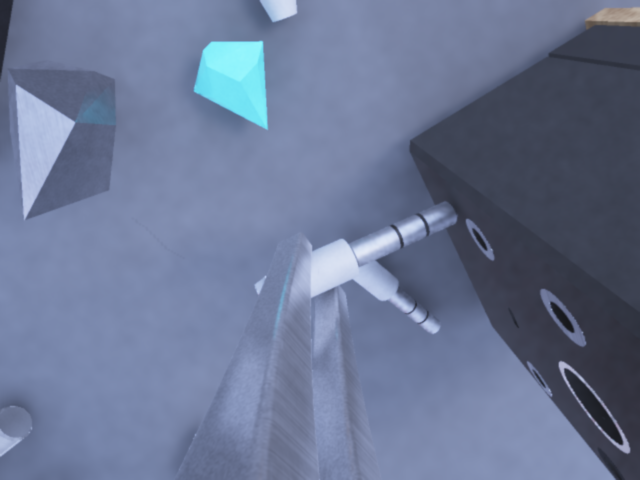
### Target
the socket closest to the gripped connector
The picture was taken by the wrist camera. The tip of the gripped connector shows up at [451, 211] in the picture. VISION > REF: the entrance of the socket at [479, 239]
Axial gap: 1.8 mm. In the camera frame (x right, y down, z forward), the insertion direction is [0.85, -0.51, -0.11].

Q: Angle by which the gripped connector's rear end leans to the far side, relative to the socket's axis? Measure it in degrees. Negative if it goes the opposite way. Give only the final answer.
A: -19
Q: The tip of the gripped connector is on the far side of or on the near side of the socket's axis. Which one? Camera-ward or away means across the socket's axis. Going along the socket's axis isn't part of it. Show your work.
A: Leading end at [451, 211], socket at [479, 239]
Gap along the axis ≈ 1.8 mm
Pushed straight in, it lands at [458, 208]
Its miss has a component of 1.7 px to the far side
Scale that way ≈ 0.82 px/mm
Offset = 1.7 / 0.82 = 2.1 mm
Answer: Far side
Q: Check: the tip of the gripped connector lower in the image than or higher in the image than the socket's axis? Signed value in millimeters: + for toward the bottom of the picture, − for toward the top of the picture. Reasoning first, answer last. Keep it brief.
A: Leading end at [451, 211], socket at [479, 239]
Gap along the axis ≈ 1.8 mm
Pushed straight in, it lands at [458, 208]
Its miss has a component of 38.1 px toward the top of the picture
Scale that way ≈ 3.97 px/mm
Offset = 38.1 / 3.97 = 9.6 mm
Answer: -9.6
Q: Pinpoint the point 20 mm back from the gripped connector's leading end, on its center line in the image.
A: [384, 241]
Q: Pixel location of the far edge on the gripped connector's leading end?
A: [448, 213]
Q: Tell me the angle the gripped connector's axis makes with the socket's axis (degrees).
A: 19
